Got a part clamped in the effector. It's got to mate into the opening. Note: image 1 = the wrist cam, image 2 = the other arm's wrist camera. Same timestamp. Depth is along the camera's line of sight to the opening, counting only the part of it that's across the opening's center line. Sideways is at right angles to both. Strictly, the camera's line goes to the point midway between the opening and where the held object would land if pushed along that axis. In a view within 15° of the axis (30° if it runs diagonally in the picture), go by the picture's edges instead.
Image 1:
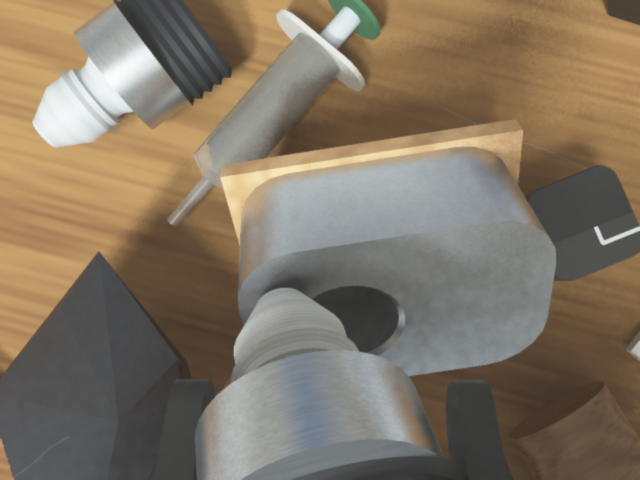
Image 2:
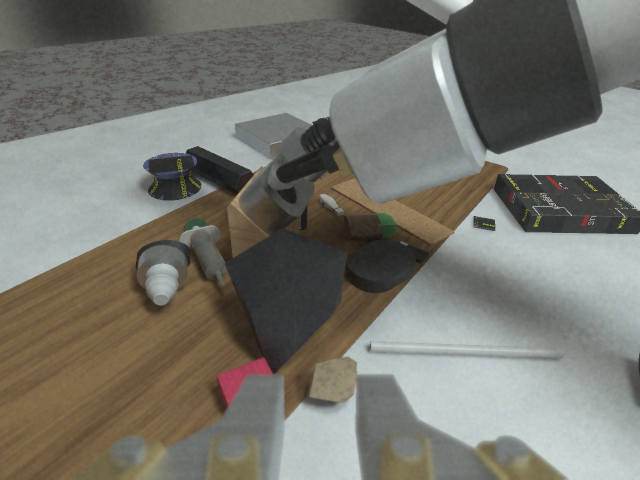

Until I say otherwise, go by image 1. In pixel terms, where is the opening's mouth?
(349, 326)
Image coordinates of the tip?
(281, 306)
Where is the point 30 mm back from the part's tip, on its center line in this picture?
(316, 456)
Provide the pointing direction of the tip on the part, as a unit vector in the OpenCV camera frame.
[-0.21, -0.62, 0.76]
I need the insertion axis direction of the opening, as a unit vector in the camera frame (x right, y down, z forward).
[-0.08, -0.63, 0.78]
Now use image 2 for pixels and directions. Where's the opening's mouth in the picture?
(287, 190)
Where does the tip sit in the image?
(273, 184)
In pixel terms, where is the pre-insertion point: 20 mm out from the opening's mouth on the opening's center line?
(305, 174)
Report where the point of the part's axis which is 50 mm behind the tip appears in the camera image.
(327, 136)
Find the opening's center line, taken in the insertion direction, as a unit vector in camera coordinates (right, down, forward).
[-0.68, 0.50, 0.54]
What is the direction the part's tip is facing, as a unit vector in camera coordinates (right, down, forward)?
[-0.72, 0.55, 0.42]
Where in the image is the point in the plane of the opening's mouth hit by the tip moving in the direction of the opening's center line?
(270, 187)
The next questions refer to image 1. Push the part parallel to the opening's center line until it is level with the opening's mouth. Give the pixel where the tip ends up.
(281, 295)
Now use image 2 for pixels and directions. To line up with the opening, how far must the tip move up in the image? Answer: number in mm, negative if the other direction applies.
-9.3
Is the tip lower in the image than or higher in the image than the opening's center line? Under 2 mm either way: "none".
Higher
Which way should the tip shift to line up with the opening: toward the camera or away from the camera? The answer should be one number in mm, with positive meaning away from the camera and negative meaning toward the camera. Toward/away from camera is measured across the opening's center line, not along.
+12.7
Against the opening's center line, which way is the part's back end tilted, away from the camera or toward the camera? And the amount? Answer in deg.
Away, 8°
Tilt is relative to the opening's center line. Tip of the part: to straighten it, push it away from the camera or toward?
Away
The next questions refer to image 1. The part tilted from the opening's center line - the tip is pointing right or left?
Left
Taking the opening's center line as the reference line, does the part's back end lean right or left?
Right
